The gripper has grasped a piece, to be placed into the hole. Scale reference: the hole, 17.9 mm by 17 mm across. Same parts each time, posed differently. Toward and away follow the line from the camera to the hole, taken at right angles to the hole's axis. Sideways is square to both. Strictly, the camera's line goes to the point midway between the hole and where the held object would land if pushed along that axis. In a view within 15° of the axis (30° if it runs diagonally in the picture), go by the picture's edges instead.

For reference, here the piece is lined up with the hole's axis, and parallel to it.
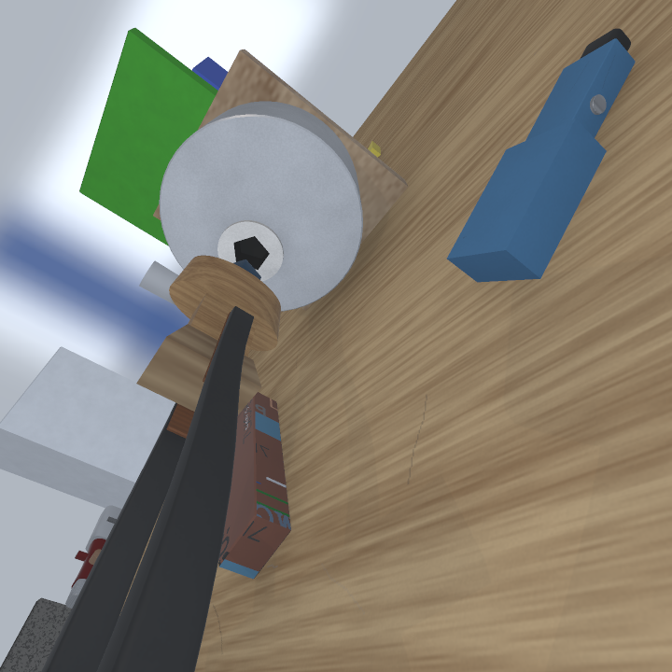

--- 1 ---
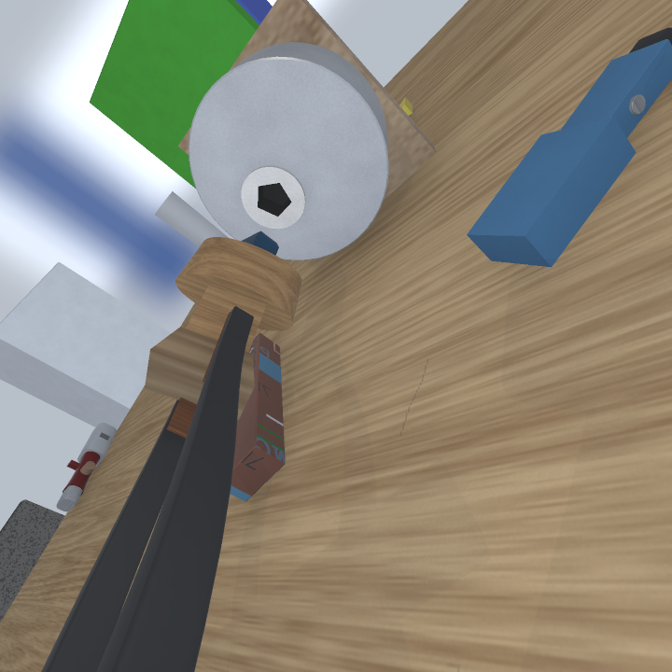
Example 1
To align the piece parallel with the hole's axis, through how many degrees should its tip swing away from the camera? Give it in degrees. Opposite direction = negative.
7

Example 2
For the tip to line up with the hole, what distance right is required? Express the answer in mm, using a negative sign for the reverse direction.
-3
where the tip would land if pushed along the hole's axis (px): (278, 204)
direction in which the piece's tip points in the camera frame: [0.14, -0.71, 0.69]

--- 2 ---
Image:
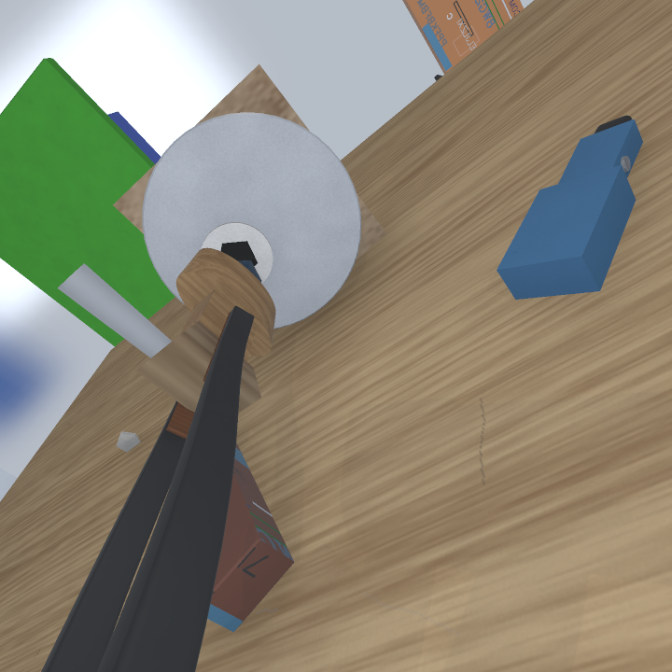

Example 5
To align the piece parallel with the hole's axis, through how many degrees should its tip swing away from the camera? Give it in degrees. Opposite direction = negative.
11

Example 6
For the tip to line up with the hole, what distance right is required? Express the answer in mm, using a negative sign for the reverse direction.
-3
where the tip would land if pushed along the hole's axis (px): (243, 270)
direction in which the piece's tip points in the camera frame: [0.00, -0.56, 0.83]

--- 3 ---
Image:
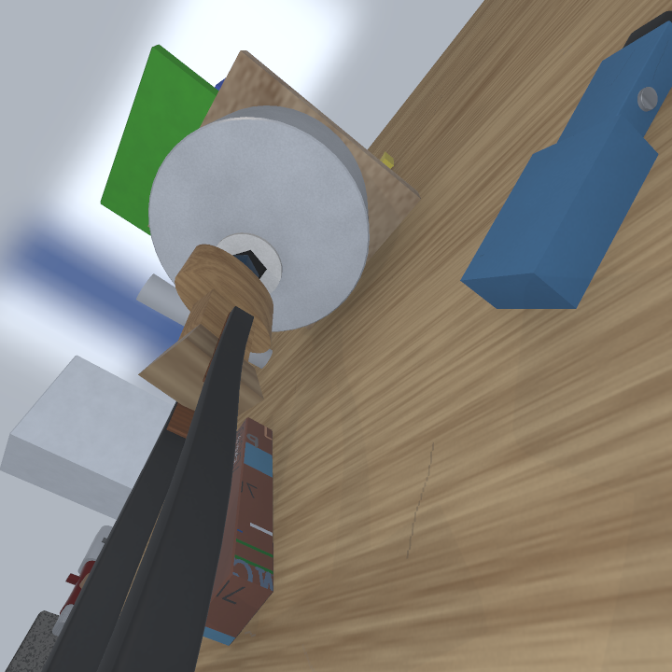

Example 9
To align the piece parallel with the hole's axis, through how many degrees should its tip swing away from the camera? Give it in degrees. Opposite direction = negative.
2

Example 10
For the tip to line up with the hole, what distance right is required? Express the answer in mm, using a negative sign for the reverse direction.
3
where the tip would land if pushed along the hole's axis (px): (241, 265)
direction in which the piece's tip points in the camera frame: [-0.02, -0.60, 0.80]

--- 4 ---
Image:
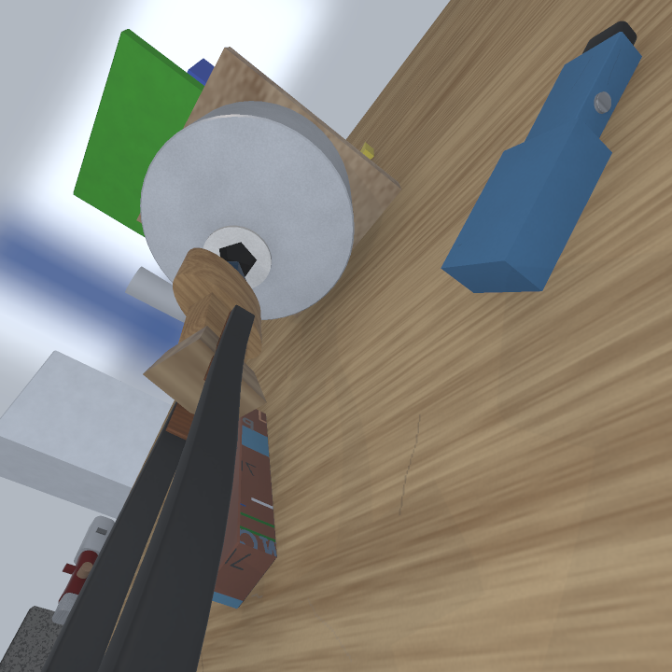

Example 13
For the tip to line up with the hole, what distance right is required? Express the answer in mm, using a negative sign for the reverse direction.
1
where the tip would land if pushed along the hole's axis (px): (232, 261)
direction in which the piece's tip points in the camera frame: [-0.11, -0.58, 0.81]

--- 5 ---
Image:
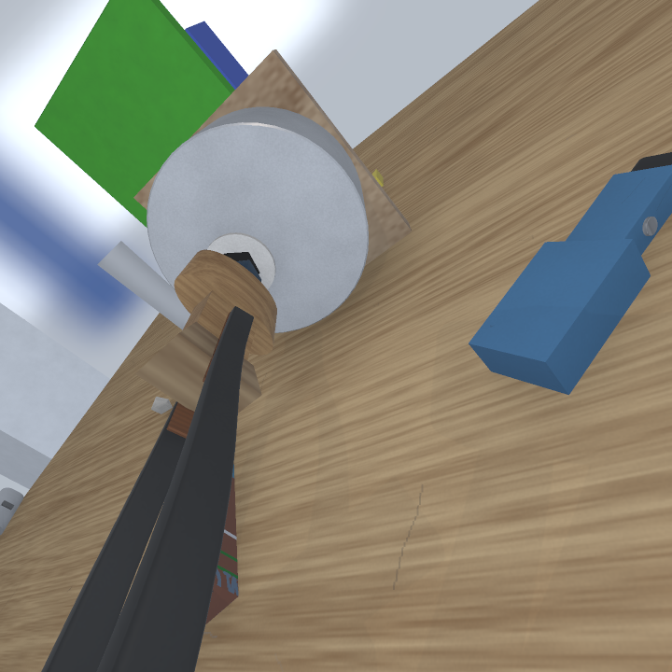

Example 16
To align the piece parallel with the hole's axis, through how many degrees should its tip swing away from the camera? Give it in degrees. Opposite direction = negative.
0

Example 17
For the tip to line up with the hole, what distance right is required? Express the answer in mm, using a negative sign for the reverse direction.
-2
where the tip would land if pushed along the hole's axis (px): (243, 271)
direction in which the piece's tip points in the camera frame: [0.00, -0.56, 0.83]
